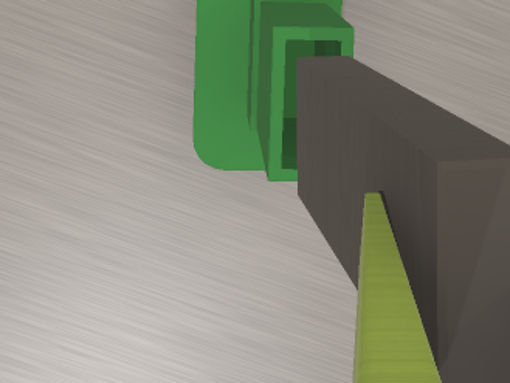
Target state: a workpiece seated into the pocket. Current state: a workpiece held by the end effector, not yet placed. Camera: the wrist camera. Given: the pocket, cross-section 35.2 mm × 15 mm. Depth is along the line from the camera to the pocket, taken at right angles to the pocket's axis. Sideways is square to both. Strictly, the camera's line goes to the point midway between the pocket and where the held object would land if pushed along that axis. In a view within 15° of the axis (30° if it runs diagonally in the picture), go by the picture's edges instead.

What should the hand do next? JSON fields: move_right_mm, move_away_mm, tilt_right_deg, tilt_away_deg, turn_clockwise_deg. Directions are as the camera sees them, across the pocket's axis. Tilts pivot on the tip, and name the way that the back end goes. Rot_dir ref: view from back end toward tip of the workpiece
{"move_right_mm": -0.3, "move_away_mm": 0.2, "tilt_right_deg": -6, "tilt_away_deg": 0, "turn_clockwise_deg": 2}

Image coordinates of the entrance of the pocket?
(311, 105)

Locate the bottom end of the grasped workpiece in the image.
(322, 123)

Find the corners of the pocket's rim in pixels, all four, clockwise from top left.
(285, 39), (341, 40), (336, 170), (281, 169)

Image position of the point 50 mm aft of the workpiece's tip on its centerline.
(394, 196)

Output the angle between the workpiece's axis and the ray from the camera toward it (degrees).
20 degrees

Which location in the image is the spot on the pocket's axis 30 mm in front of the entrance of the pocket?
(330, 142)

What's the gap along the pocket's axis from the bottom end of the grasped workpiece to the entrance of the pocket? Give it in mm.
17.1 mm

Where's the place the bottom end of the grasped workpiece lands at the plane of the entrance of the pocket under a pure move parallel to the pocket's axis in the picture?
(312, 104)

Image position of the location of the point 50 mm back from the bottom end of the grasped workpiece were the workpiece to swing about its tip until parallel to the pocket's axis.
(367, 211)
